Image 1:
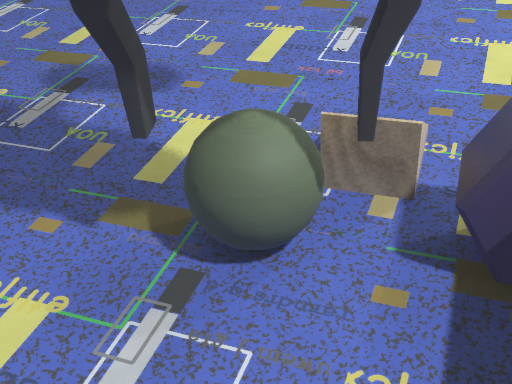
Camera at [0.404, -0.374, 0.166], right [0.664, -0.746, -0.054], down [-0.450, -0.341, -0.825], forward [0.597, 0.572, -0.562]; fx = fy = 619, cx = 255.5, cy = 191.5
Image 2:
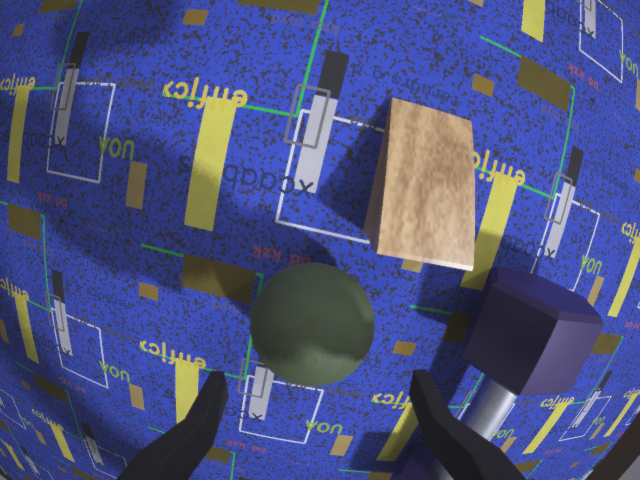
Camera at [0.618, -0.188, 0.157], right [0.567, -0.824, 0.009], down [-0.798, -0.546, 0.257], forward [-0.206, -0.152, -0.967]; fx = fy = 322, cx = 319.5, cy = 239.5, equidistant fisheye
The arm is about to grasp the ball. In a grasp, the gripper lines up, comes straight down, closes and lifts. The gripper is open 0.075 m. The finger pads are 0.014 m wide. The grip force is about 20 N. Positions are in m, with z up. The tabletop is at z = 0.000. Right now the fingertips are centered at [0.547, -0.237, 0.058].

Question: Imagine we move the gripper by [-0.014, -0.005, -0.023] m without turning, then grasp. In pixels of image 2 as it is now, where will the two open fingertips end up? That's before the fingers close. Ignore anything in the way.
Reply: [233, 377] and [387, 377]

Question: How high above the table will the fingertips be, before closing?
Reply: 0.035 m

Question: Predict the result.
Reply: A finger catches its edge, and pushes it aside.

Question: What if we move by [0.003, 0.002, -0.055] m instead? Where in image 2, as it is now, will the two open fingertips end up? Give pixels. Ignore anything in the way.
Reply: [249, 314] and [385, 313]

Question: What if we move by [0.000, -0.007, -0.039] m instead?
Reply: [255, 342] and [401, 339]
